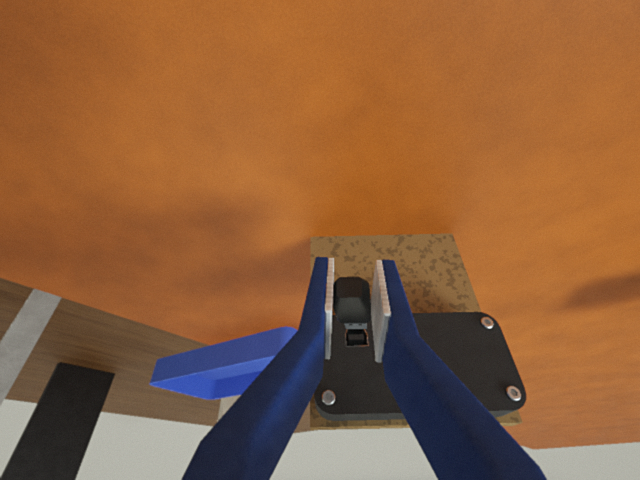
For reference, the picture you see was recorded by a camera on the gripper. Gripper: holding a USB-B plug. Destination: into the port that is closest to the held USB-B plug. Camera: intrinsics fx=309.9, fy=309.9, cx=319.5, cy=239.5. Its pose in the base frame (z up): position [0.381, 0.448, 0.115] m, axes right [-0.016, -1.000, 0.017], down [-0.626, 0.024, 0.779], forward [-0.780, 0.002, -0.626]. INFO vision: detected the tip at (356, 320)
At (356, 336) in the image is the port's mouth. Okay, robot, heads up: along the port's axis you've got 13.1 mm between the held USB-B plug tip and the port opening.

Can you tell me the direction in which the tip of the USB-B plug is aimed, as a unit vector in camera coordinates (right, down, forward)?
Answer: [0.17, 0.54, 0.82]

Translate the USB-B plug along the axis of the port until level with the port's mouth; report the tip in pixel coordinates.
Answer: (354, 333)

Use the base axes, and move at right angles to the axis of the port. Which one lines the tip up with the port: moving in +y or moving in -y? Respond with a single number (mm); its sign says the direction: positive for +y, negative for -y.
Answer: -1

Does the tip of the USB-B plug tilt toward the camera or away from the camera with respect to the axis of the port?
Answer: away

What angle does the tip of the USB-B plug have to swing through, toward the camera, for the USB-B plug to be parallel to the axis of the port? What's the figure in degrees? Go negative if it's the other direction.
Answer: +7

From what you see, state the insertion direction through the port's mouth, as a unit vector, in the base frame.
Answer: [-1.00, 0.00, 0.00]

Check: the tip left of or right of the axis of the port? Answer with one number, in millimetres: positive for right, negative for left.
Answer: -1

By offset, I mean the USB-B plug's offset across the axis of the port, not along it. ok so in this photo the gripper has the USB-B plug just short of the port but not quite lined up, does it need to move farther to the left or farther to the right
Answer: farther to the right

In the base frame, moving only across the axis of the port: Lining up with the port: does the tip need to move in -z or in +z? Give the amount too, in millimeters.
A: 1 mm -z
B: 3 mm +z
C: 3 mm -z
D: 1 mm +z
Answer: D

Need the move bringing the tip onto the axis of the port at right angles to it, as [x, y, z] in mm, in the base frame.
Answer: [0.0, -0.8, 1.3]

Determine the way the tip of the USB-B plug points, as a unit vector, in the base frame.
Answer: [-0.98, -0.16, -0.09]

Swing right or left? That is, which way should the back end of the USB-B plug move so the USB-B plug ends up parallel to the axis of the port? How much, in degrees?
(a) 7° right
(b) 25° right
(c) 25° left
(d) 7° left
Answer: a

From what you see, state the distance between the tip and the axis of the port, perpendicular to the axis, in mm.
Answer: 2 mm

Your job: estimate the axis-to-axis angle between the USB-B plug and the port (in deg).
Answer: 10°
